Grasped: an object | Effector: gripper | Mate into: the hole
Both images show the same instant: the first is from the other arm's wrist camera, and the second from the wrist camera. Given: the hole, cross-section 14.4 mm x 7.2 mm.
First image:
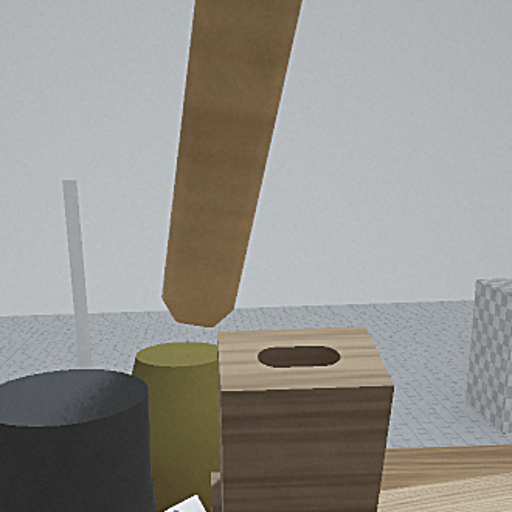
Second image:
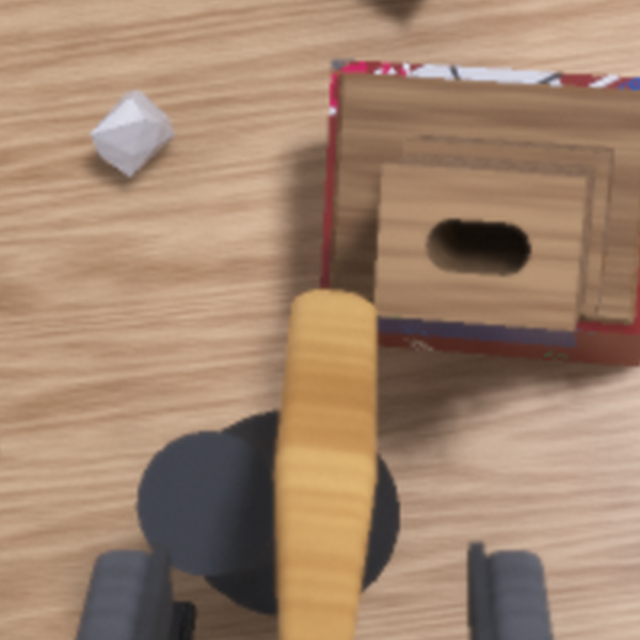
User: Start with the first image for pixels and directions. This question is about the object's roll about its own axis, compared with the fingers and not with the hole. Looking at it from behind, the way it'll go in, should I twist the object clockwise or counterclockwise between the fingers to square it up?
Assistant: counterclockwise

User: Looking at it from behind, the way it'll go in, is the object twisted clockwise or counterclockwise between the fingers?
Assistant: clockwise

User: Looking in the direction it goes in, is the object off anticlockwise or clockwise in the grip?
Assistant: clockwise

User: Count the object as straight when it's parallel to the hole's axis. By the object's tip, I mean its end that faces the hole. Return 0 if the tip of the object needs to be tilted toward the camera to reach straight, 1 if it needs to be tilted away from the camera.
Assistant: 0

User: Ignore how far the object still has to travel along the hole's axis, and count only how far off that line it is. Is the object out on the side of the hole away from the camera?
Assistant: No

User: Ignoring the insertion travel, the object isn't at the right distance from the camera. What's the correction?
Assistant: Move it farther from the camera.

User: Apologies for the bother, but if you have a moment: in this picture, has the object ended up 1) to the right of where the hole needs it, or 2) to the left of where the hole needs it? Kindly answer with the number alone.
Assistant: 2

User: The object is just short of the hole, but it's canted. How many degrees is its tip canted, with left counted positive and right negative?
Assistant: +10.2°

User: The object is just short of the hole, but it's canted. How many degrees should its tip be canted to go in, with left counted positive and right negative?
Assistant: -10.2°

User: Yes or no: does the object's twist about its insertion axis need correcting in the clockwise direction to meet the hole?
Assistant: No

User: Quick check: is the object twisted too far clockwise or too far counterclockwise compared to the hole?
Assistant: clockwise

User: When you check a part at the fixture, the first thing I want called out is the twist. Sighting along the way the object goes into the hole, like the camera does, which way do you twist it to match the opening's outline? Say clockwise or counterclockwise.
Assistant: counterclockwise
